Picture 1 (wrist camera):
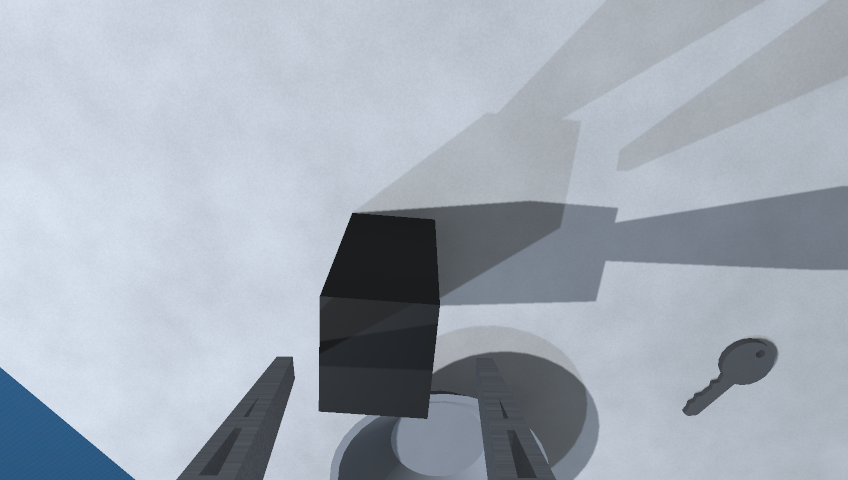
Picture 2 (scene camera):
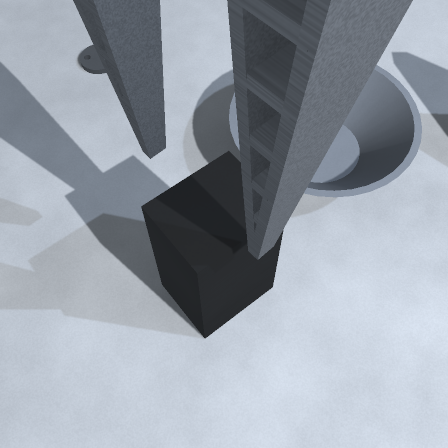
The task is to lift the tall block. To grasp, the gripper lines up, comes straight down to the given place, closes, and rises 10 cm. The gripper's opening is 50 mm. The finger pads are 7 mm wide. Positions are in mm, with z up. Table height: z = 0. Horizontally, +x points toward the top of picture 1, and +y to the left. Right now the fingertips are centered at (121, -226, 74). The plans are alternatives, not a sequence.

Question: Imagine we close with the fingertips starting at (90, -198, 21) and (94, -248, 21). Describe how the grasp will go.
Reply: It slips out as the fingers close.

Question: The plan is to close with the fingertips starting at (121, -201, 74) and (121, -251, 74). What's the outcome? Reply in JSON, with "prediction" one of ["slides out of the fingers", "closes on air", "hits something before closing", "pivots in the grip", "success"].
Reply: {"prediction": "closes on air"}

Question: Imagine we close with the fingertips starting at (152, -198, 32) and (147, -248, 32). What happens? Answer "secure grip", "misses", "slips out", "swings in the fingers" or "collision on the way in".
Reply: misses

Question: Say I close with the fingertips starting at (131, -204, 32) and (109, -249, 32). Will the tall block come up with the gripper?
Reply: Yes

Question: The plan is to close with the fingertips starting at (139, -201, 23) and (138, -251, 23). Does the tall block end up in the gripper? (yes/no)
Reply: yes

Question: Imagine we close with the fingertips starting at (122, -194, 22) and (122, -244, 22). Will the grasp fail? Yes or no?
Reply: No

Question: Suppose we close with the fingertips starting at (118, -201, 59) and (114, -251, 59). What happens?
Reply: It's held firmly, and lifts cleanly.

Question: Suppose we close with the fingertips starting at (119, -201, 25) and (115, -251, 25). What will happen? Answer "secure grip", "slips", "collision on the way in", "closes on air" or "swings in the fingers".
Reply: secure grip

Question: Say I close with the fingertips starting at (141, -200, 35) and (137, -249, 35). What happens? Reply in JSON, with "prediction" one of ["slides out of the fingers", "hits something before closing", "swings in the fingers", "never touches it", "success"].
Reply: {"prediction": "success"}
